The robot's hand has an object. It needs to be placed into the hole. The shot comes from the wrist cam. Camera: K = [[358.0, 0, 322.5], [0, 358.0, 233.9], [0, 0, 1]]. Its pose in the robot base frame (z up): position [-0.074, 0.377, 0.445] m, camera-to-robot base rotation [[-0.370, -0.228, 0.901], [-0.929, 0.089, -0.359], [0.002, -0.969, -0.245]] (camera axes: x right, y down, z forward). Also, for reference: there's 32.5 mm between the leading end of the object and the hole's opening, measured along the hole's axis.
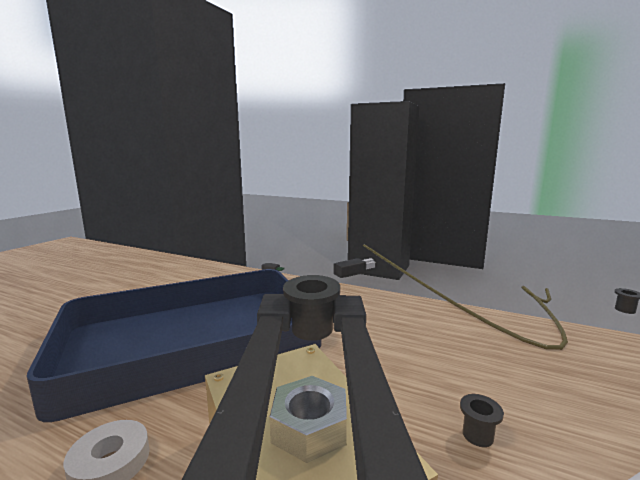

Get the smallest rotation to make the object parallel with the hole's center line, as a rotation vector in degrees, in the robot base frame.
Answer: [1, 2, 0]
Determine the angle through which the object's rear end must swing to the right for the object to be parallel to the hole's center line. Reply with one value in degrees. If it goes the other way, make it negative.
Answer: 0.4
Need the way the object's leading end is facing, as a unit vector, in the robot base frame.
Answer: [0.04, -0.02, -1.00]
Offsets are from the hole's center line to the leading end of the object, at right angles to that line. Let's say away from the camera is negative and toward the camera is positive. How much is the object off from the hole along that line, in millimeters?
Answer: +2.4 mm
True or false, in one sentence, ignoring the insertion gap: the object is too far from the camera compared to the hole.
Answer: False, it is not too far from the camera.
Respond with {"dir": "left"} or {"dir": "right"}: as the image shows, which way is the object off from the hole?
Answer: {"dir": "right"}
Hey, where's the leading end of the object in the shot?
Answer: (312, 329)
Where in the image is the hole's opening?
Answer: (309, 401)
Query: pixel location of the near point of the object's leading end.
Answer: (312, 340)
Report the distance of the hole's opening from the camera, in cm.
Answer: 15.5 cm
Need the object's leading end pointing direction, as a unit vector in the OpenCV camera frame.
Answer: [0.00, 0.96, 0.28]
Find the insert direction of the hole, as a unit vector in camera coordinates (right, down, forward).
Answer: [0.00, 0.97, 0.25]
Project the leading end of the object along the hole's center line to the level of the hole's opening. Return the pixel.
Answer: (313, 405)
